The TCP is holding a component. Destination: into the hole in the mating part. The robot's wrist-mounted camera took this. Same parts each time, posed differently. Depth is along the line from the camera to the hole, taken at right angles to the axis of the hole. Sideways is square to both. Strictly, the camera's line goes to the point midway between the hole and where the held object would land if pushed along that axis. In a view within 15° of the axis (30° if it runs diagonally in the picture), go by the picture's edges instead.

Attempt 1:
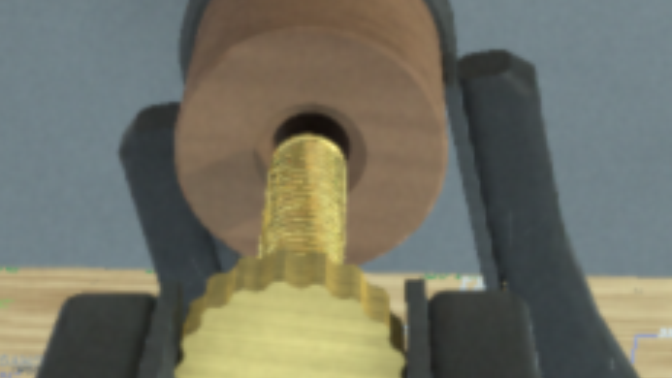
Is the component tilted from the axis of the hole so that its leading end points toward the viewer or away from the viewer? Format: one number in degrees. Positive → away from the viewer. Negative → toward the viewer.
0
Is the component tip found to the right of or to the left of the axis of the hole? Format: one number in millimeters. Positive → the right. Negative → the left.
-0.1

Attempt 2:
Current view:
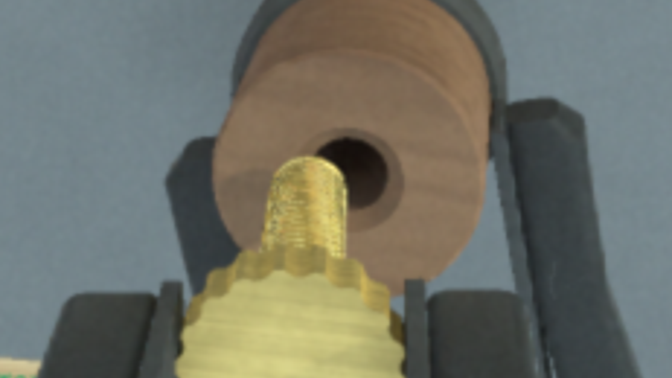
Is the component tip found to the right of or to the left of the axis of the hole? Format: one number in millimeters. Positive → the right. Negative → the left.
-2.7

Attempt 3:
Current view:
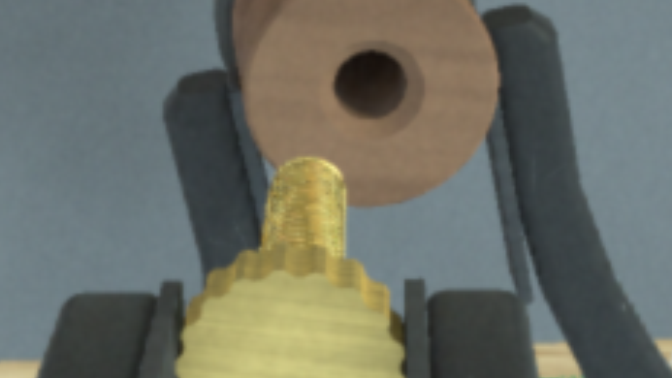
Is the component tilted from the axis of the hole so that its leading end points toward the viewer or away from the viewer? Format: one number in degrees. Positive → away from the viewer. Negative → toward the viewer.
2
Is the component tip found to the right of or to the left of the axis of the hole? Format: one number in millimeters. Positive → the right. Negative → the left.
-7.1

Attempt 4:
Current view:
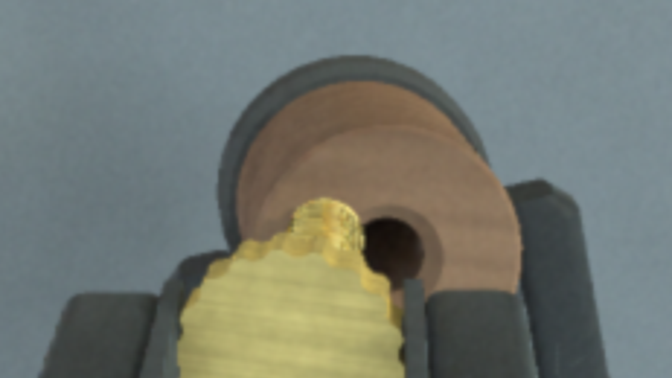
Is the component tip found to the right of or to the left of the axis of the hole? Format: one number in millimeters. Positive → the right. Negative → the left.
-3.6

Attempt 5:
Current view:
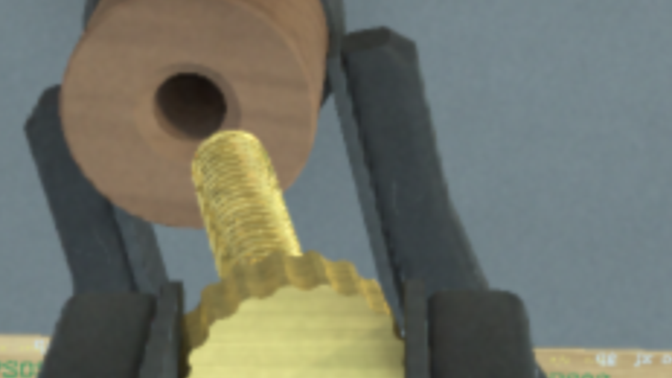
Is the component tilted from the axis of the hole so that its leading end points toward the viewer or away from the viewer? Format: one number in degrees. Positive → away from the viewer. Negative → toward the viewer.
-1
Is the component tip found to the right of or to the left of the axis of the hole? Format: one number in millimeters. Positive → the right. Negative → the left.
4.3

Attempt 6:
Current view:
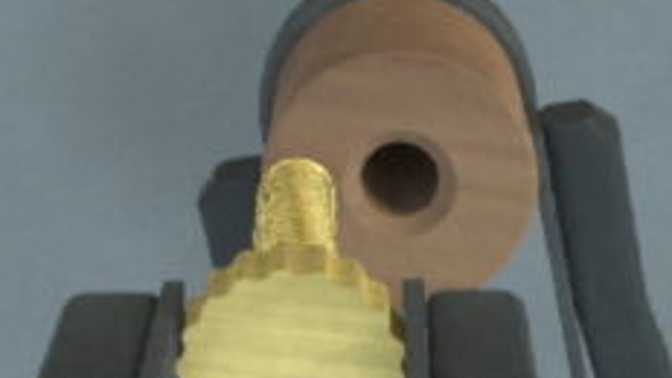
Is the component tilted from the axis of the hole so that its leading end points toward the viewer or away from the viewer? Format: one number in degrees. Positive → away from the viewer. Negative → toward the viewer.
-2
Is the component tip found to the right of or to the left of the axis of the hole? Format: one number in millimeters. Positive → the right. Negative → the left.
-7.9

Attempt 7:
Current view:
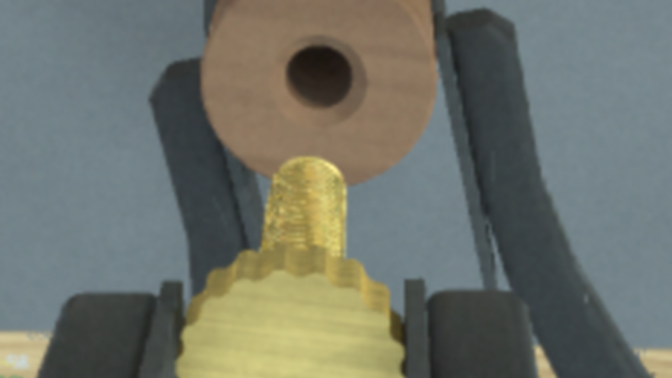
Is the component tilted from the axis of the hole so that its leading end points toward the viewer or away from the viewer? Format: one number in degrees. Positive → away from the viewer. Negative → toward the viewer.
0

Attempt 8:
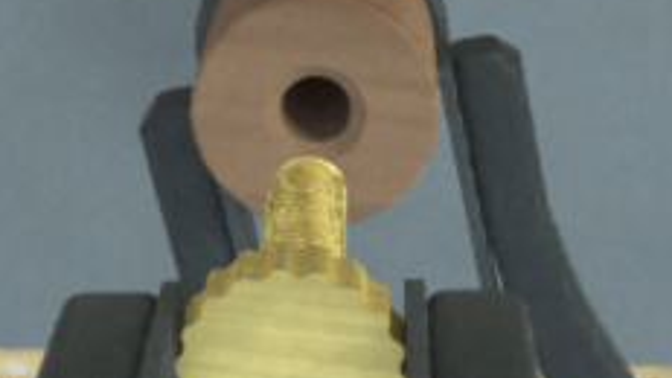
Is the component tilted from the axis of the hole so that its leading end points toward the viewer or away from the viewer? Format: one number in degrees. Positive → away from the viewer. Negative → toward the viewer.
0
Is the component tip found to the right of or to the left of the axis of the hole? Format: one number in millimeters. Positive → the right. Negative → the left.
0.0
